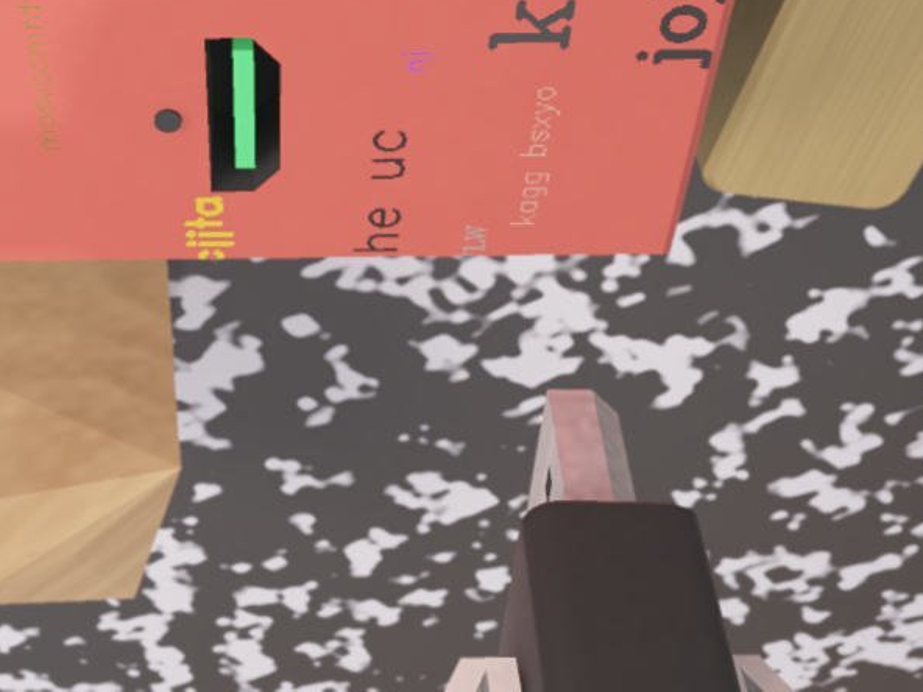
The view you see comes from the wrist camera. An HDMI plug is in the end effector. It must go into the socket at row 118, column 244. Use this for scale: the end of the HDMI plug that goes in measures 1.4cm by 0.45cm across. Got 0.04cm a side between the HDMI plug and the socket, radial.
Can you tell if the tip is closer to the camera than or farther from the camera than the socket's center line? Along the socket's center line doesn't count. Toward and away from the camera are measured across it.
Farther
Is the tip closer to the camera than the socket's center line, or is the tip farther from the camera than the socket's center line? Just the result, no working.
Farther
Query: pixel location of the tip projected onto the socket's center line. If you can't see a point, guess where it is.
[242, 379]
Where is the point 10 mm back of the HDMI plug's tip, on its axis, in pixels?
[594, 601]
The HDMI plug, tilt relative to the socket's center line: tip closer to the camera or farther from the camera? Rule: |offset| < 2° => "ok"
Farther
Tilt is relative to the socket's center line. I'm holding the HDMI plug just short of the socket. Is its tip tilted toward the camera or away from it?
Away from the camera.
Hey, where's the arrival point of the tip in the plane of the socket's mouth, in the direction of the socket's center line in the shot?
[519, 200]
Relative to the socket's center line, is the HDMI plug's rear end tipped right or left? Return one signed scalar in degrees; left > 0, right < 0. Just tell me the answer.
1
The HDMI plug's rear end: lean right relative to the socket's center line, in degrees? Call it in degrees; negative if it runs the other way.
-1
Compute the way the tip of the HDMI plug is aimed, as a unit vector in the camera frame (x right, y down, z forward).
[0.02, -0.62, 0.79]
